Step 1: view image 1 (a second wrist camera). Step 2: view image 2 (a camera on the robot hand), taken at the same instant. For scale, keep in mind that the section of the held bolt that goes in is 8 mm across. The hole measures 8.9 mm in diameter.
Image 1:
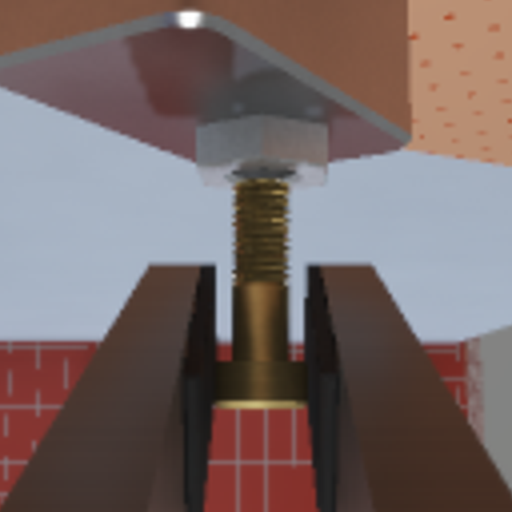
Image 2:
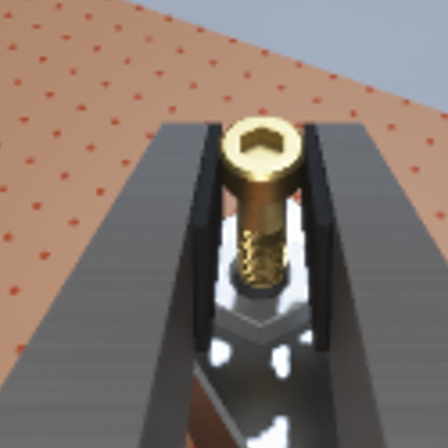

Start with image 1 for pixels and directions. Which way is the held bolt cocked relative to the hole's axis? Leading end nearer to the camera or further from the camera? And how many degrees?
0 degrees
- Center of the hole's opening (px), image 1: (263, 177)
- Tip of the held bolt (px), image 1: (261, 185)
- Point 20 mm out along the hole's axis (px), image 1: (263, 323)
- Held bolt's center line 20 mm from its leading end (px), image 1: (261, 331)
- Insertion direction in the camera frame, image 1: [0.00, -0.98, 0.19]
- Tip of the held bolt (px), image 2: (261, 269)
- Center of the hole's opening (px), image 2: (260, 273)
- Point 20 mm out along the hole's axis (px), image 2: (259, 195)
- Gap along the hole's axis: 0.10 cm
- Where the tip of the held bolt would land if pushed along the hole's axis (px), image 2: (261, 272)
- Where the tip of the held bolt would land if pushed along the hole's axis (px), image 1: (261, 177)
